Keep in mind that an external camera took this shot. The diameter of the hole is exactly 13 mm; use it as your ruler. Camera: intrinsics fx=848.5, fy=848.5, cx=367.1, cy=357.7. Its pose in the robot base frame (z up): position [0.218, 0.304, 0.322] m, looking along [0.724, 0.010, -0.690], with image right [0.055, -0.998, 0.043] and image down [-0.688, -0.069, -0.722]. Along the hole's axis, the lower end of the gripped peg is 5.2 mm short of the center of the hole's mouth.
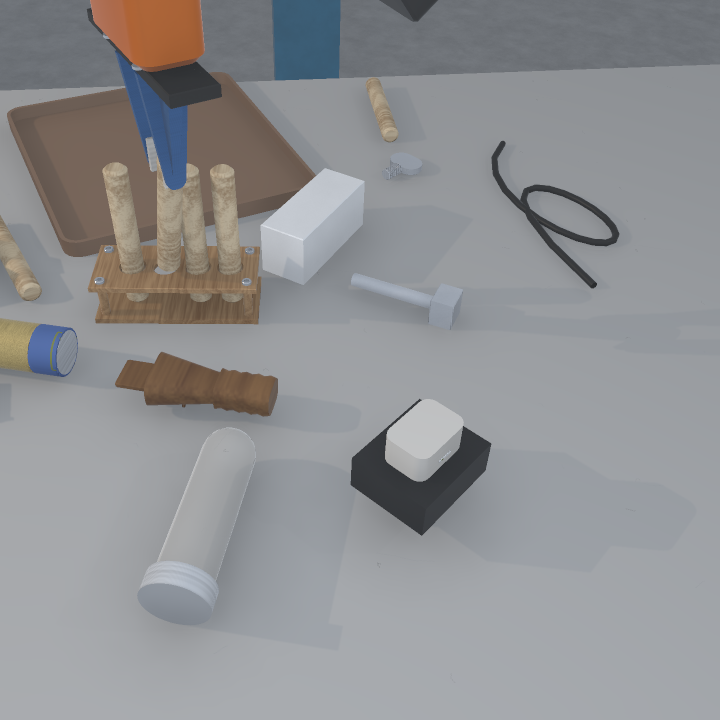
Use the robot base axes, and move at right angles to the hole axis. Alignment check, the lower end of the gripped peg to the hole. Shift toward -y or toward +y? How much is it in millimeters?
+y, 3.6 mm

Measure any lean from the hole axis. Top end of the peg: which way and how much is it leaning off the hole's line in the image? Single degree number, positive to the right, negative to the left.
5°

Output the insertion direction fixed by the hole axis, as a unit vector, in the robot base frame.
[0.00, 0.00, -1.00]

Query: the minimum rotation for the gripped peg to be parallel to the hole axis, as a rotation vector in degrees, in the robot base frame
[-11, 16, 0]

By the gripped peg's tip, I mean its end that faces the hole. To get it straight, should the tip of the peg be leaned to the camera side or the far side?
Lean it 18° to the camera side.

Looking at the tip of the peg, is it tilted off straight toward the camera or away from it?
Away

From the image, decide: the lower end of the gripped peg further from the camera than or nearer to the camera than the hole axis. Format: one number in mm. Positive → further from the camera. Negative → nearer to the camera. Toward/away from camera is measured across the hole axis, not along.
-5.4

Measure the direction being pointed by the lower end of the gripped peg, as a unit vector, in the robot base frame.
[0.27, 0.18, -0.95]

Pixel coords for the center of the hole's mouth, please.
(165, 266)

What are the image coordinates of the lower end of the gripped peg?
(168, 264)

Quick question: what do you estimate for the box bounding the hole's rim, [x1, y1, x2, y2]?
[153, 259, 177, 273]

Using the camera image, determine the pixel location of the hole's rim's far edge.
(164, 259)

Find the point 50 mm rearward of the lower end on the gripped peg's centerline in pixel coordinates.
(169, 206)

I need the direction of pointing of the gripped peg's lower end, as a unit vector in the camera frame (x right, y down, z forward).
[-0.21, 0.49, 0.85]

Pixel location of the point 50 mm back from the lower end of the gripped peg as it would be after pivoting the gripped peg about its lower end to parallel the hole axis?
(157, 186)
